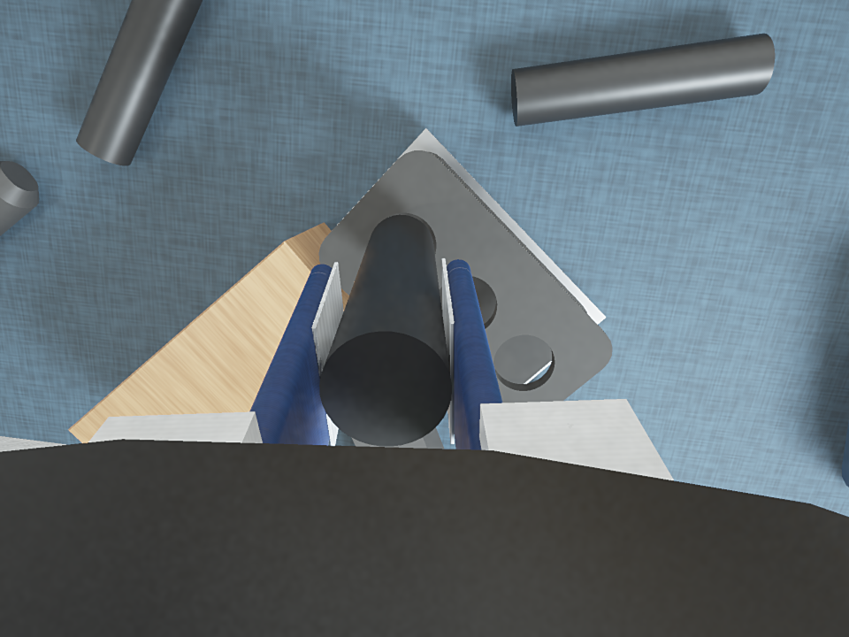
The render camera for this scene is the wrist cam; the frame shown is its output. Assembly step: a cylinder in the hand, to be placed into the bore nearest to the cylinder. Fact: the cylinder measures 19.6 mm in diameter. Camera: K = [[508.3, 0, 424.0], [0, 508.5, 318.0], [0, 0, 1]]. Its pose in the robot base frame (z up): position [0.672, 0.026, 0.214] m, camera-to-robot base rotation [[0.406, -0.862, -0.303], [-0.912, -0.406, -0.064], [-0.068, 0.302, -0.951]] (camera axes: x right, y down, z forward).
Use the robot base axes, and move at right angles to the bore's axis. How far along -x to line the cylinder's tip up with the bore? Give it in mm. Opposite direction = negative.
1

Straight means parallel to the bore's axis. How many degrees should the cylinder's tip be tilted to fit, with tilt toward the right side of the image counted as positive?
5°

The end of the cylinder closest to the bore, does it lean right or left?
It leans left.
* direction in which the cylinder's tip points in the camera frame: [-0.02, -0.38, 0.92]

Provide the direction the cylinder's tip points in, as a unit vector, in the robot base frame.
[0.04, 0.11, -0.99]
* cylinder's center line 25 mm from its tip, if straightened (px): [390, 263]

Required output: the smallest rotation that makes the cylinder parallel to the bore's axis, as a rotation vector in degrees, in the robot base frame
[-6, 2, 0]
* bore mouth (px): [404, 245]

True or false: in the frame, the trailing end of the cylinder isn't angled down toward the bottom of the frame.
False
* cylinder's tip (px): [401, 247]
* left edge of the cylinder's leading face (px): [369, 247]

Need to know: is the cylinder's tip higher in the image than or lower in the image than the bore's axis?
higher
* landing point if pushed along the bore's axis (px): [404, 243]

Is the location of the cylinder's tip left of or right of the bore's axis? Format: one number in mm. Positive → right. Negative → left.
0

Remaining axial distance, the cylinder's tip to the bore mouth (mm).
Unclear when looking along the axis: probably 0 to 14 mm. A look from the side would settle it.
